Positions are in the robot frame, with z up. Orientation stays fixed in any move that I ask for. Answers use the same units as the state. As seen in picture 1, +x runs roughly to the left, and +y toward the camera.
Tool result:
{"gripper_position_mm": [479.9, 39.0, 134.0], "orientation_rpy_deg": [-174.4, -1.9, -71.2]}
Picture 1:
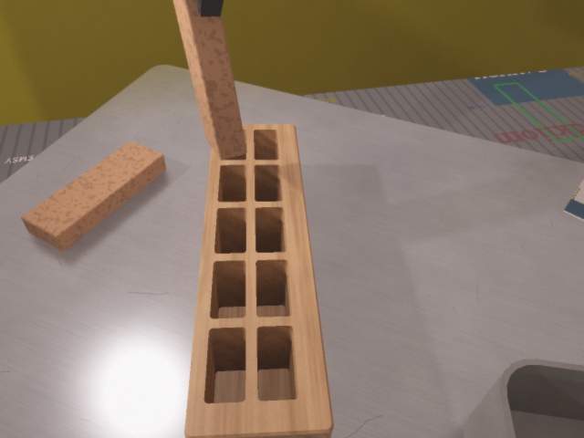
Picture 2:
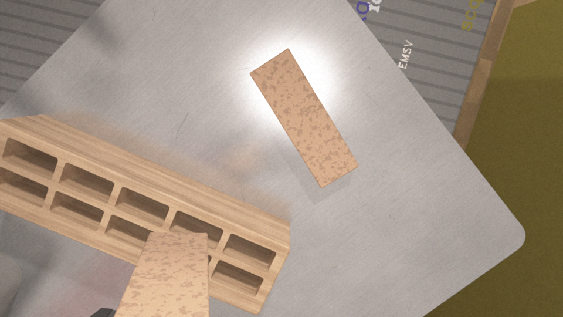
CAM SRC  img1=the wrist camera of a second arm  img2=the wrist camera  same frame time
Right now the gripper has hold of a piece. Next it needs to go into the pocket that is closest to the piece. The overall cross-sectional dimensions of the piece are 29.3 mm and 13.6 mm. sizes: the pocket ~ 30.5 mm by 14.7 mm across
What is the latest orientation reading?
[-174.4, -1.9, -71.2]
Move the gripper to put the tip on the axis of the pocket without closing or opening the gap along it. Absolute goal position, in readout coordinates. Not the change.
[477.9, 35.6, 134.0]
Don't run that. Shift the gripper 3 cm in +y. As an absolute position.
[479.9, 69.0, 134.0]
